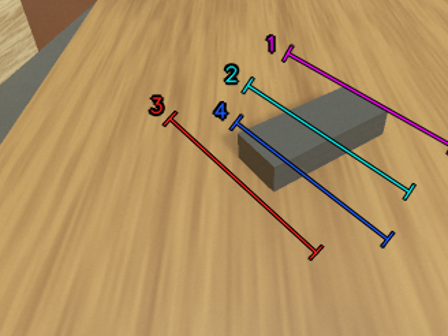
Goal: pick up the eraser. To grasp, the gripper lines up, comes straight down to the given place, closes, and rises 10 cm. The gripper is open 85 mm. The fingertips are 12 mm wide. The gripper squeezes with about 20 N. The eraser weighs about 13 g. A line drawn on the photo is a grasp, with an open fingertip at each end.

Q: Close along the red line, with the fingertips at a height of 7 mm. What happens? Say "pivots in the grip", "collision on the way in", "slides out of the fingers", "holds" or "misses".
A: misses
